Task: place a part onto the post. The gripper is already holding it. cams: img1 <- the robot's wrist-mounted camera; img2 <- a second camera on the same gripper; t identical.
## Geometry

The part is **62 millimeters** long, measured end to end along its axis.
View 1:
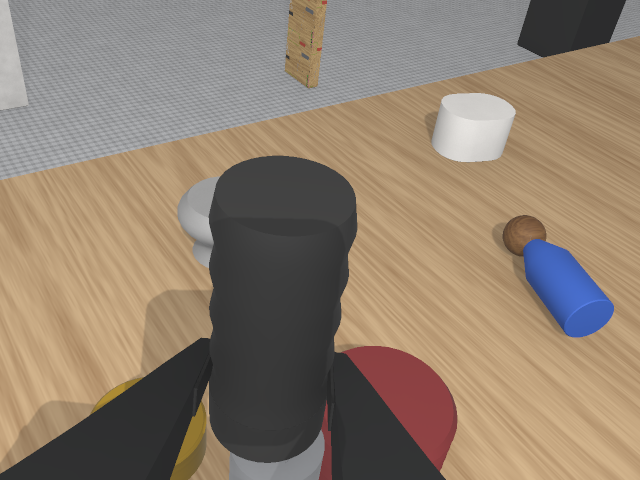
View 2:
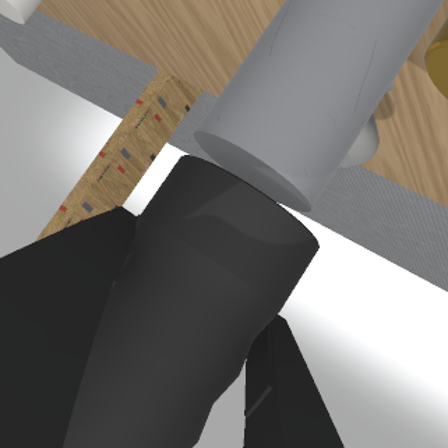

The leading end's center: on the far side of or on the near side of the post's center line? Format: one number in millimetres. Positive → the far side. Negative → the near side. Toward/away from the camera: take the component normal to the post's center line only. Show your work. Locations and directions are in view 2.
View 2: leading end at (249, 202), post at (251, 172)
View 1: leading end at (266, 412), post at (277, 442)
Let g be the gap along the axis, d the offset away from view 2's camera, and s the offset to the right in view 2
s ≈ 2.3 mm
In view 2 it looks 4.1 mm out along the axis: 0.98 g + 0.2 d = 4.1
In view 1 it looks 6.3 mm out along the axis: 0.55 g + 0.82 d - 0.14 s = 6.3
Solving: g = 2.9 mm, d = 6.1 mm
Final answer: +6.1
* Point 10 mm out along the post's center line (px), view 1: (280, 415)
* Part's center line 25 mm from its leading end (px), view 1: (273, 339)
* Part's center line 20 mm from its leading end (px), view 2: (179, 308)
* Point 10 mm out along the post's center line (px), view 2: (216, 226)
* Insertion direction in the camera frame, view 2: [0.54, -0.80, 0.25]
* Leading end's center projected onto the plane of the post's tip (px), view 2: (259, 186)
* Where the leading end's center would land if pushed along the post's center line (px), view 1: (266, 420)

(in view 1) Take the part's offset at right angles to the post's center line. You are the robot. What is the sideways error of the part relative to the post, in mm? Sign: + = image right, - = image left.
-3.2 mm
